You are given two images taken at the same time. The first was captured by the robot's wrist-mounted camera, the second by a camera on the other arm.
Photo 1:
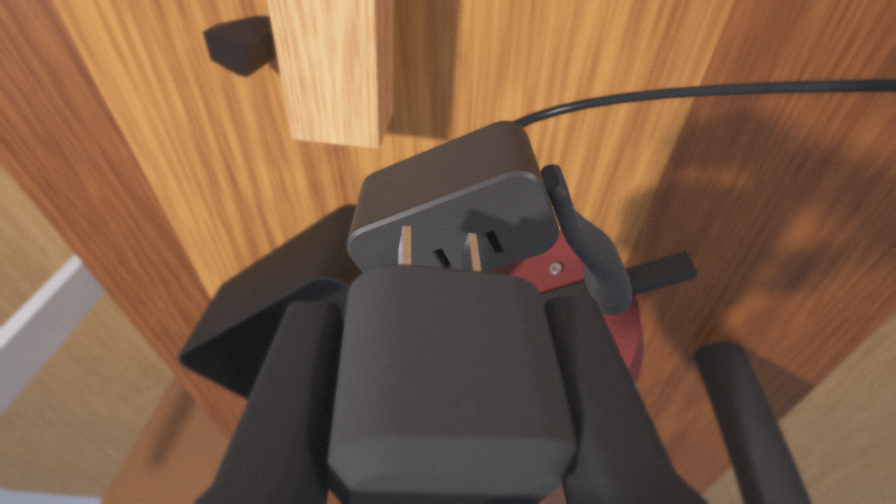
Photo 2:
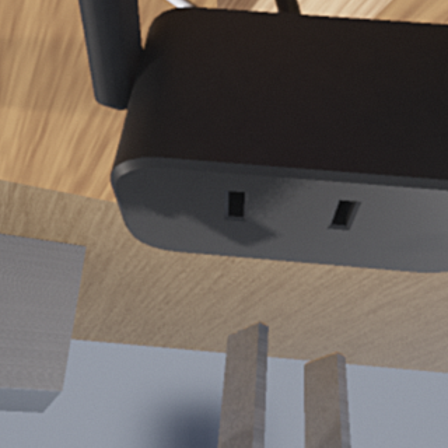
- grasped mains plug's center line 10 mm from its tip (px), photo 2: [286, 432]
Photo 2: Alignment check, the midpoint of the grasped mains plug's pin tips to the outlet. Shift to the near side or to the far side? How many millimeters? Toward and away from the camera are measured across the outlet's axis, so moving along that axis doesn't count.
14.7 mm to the near side
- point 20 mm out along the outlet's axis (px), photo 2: [284, 401]
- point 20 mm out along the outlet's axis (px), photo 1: [473, 317]
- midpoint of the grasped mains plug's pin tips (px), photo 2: [287, 343]
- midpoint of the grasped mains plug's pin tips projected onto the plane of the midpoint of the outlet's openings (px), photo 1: [437, 207]
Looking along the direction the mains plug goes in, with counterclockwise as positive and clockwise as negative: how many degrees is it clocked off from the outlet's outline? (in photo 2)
-35°
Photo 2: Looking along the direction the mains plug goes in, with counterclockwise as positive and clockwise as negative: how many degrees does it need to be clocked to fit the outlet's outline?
35°
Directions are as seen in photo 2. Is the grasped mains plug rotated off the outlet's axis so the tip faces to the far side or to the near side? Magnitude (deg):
7 degrees to the far side
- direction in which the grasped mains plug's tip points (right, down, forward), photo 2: [0.08, -0.72, 0.69]
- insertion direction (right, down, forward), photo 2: [0.08, -0.79, 0.60]
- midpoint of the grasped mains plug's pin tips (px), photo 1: [436, 239]
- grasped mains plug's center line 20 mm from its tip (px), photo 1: [441, 326]
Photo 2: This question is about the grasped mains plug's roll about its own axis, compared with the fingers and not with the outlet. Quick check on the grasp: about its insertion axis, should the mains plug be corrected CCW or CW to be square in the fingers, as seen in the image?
CCW
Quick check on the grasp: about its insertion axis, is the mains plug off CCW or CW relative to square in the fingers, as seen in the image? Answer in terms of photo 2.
CW
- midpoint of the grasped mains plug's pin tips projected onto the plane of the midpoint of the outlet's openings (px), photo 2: [289, 259]
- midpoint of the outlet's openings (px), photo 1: [468, 252]
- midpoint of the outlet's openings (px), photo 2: [289, 211]
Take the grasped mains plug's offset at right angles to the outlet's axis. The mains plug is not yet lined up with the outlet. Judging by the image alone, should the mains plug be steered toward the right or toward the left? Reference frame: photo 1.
Toward the right
